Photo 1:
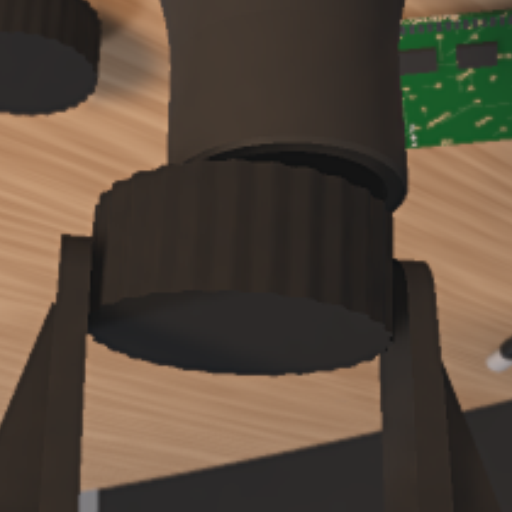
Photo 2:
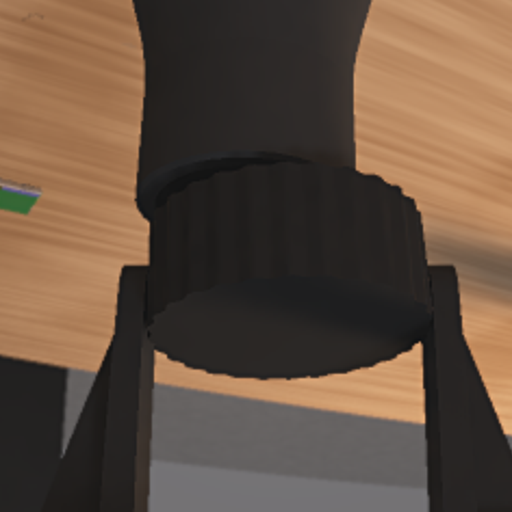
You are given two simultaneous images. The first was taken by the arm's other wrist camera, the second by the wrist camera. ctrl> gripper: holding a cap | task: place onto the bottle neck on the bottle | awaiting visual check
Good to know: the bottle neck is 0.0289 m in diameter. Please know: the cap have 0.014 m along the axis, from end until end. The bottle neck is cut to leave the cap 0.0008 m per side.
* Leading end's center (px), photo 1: (244, 223)
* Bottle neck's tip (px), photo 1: (287, 198)
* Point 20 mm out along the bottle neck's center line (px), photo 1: (290, 360)
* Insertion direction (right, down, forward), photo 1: [0.00, -0.91, 0.41]
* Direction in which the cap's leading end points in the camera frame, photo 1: [0.05, -0.93, 0.38]
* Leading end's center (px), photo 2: (285, 233)
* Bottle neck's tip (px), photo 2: (246, 209)
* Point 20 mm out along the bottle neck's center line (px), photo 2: (243, 356)
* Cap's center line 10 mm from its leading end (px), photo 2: (289, 304)
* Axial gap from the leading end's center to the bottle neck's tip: 3.6 mm
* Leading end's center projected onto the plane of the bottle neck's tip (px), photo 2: (285, 208)
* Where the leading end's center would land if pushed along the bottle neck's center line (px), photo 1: (244, 195)
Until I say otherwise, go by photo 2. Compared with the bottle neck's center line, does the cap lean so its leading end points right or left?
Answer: Left
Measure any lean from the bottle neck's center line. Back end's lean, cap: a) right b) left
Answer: a
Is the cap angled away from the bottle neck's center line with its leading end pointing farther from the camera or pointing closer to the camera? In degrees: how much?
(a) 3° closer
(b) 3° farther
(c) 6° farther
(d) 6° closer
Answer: b
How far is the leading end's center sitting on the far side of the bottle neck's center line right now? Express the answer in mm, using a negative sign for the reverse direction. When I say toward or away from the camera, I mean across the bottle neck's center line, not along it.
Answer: -0.5
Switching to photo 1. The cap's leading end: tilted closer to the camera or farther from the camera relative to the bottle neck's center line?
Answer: Closer
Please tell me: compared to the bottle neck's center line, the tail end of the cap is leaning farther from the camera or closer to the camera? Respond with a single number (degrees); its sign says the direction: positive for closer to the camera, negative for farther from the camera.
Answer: -2
